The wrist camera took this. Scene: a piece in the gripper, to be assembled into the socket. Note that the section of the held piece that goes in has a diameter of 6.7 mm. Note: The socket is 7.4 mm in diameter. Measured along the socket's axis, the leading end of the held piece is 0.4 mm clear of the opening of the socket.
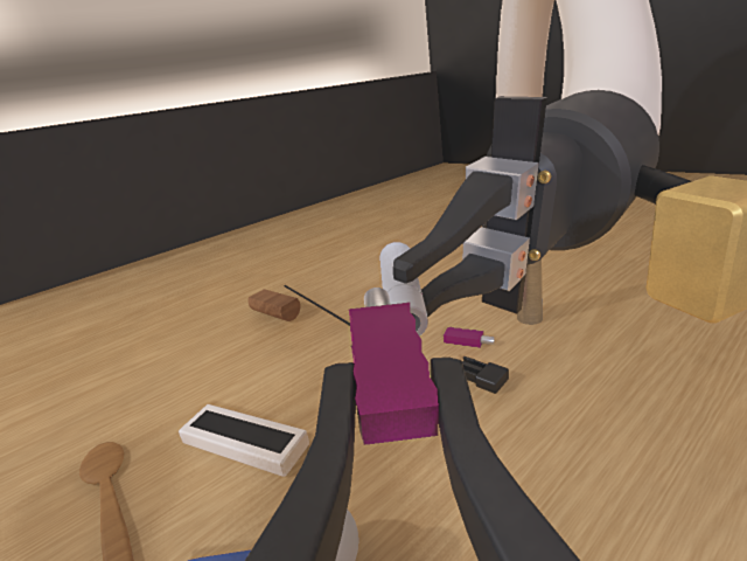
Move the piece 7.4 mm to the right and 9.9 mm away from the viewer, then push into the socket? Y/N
No. Swing the piece's rear end 4° to the left, pivoting on its leading end. Then make that move, and guide it straight in.
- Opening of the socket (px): [407, 324]
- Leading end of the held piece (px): [376, 297]
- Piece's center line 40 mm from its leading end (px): [398, 417]
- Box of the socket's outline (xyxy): [393, 313, 420, 334]
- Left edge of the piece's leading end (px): [363, 299]
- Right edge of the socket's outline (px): [420, 322]
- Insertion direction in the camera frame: [-0.02, -0.48, 0.88]
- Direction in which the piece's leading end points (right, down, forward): [-0.08, -0.48, 0.87]
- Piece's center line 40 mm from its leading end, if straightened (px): [383, 417]
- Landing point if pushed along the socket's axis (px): [376, 296]
